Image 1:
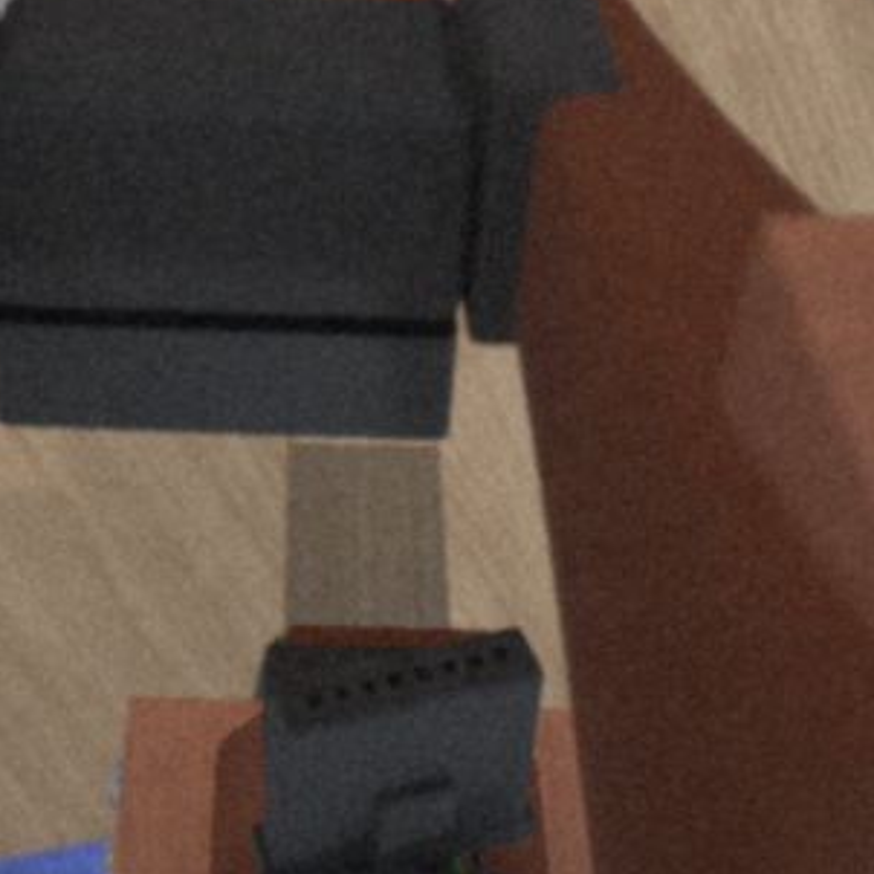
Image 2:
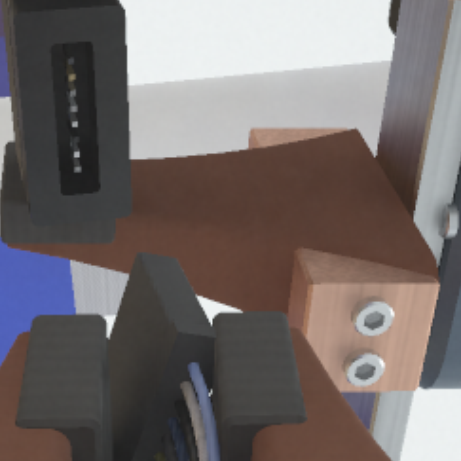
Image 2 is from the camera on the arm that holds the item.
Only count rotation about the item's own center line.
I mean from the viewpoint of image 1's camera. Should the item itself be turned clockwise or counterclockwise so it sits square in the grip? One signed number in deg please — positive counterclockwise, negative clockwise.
-18
